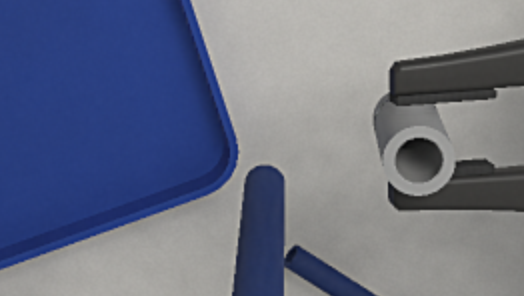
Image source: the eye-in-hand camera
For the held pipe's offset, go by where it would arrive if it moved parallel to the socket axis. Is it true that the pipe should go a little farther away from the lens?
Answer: No
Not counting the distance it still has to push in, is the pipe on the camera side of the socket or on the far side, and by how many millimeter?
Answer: On the far side, 0.8 mm.
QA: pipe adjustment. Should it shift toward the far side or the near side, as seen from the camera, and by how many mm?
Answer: Near side, 0.8 mm
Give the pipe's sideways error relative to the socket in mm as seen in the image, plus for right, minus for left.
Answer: -30.0 mm
